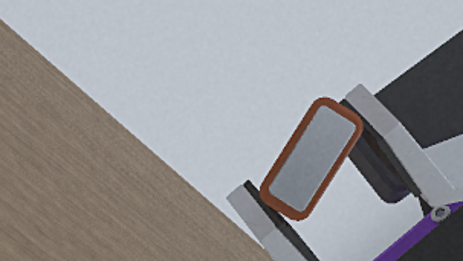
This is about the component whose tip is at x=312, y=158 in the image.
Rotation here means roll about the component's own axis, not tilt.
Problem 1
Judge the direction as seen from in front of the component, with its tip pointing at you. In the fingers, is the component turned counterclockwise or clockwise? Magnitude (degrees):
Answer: counterclockwise, 17°
